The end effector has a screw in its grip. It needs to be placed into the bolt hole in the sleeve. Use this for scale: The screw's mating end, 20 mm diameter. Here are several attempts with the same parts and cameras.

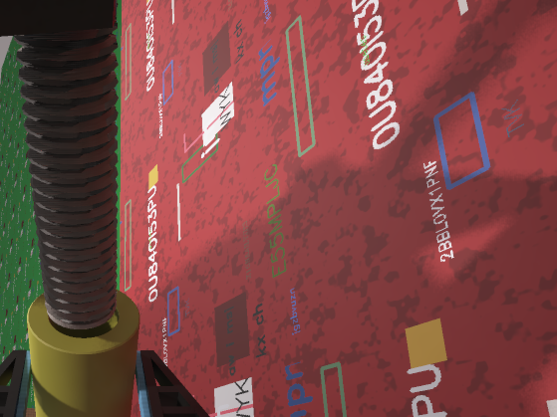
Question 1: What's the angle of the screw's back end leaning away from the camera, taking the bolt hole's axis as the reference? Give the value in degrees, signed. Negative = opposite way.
-1

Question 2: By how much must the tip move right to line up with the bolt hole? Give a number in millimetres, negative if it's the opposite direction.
0.6

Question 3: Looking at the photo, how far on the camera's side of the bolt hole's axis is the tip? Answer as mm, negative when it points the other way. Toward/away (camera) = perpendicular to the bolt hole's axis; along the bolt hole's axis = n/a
3.9
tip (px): (81, 307)

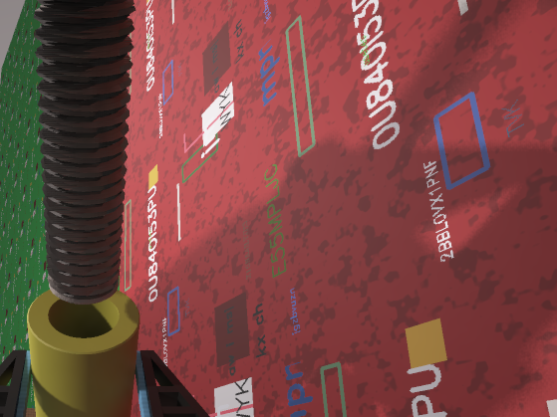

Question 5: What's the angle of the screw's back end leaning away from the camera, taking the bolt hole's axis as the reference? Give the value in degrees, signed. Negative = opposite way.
0

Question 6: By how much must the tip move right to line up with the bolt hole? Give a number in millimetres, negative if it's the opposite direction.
0.0

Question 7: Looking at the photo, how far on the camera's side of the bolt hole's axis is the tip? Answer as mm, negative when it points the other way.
0.0
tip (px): (83, 284)

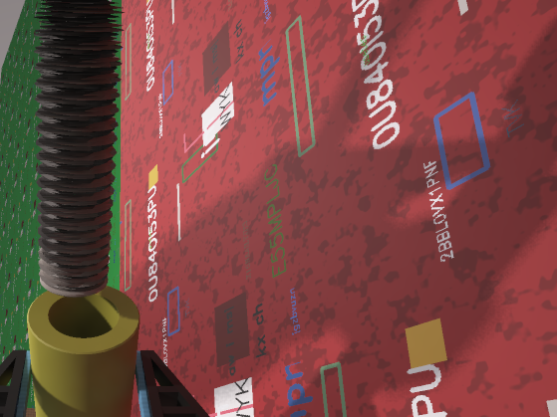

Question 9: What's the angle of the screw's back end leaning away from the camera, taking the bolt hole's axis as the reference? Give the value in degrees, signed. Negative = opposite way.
8

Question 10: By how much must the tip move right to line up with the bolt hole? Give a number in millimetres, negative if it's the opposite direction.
2.8

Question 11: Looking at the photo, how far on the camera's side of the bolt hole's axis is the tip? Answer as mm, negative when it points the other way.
-4.4
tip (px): (73, 281)

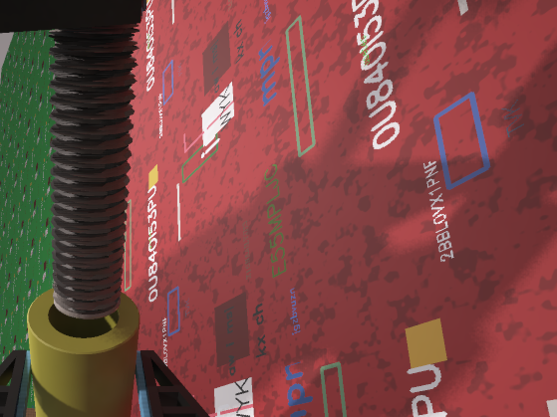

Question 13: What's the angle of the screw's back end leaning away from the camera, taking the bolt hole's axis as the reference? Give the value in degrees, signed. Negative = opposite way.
6

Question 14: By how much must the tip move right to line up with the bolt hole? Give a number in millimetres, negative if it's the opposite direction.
-0.9

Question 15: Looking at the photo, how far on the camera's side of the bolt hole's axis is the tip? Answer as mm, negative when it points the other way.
-2.6
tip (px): (86, 302)

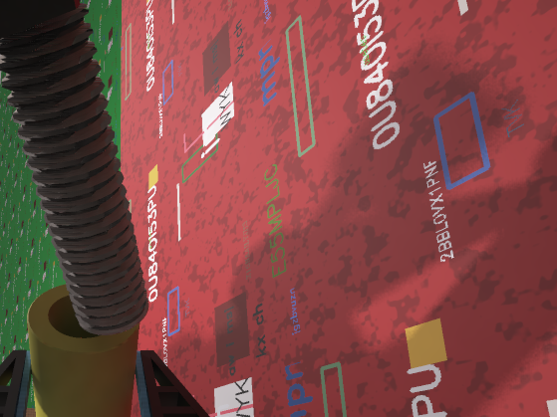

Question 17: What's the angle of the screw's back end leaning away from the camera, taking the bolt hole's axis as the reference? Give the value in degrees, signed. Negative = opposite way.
2

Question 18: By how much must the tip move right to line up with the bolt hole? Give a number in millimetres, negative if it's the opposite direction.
-8.3

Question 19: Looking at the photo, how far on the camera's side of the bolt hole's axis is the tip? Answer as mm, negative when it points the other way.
8.7
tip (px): (113, 313)

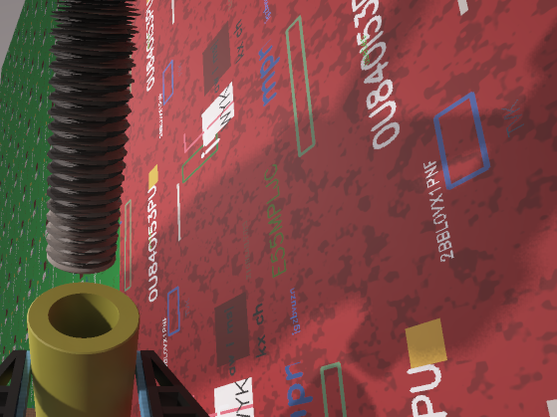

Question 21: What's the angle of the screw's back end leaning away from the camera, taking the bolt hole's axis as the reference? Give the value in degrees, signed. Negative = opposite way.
7

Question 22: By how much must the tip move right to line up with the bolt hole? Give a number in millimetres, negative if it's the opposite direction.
0.7

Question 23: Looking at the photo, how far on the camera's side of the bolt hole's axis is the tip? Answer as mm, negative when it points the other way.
-6.8
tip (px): (81, 258)

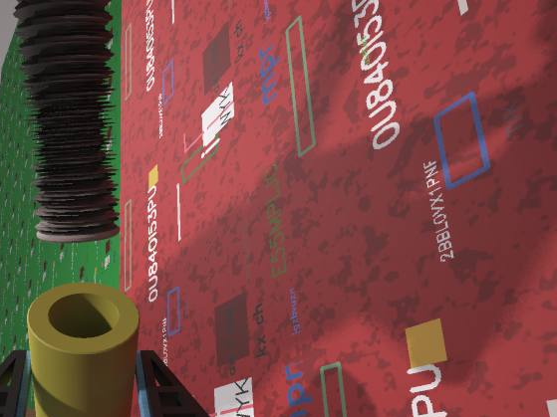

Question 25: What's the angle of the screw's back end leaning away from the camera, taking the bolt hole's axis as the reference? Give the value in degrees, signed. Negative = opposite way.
21

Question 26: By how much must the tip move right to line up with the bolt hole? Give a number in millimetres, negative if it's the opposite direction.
1.3

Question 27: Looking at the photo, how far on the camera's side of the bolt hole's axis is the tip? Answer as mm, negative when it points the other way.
11.1
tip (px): (78, 235)

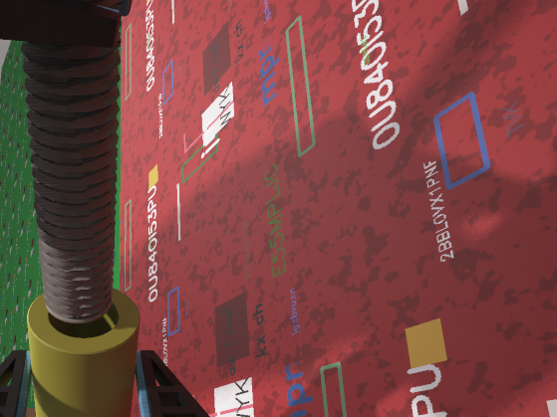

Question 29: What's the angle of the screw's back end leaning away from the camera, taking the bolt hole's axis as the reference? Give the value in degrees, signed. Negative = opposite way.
-5

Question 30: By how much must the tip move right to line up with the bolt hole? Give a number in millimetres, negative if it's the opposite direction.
1.5

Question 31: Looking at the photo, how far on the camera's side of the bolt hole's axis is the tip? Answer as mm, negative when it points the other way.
-2.5
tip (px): (78, 301)
